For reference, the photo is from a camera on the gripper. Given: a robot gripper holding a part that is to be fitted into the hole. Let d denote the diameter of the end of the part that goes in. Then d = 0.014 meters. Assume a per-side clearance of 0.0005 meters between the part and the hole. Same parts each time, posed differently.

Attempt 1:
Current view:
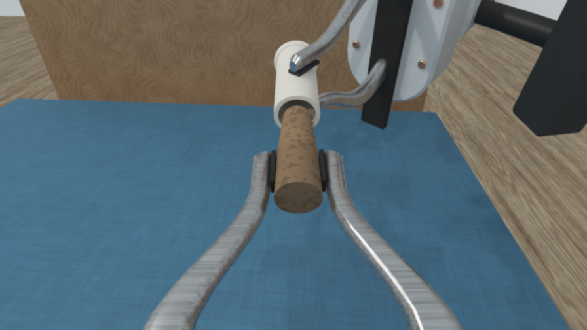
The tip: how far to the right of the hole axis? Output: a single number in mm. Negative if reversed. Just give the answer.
0.0

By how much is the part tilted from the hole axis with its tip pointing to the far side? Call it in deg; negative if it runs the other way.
0

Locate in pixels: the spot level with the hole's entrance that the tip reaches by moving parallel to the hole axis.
(296, 115)

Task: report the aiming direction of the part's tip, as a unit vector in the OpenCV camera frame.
[0.00, -0.69, 0.72]

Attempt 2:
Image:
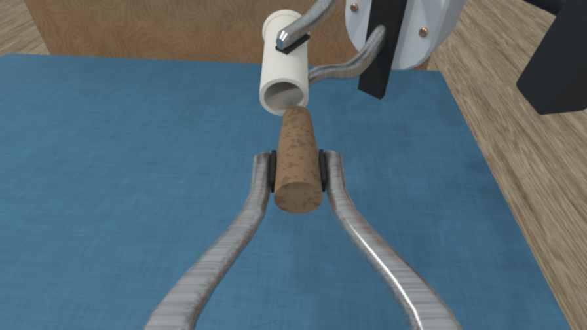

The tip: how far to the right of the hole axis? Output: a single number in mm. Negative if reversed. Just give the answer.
5.0

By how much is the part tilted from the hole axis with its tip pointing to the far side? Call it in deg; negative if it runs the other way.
8

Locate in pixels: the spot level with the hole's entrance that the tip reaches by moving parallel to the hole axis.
(297, 115)

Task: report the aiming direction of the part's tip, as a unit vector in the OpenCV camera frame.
[0.00, -0.69, 0.72]
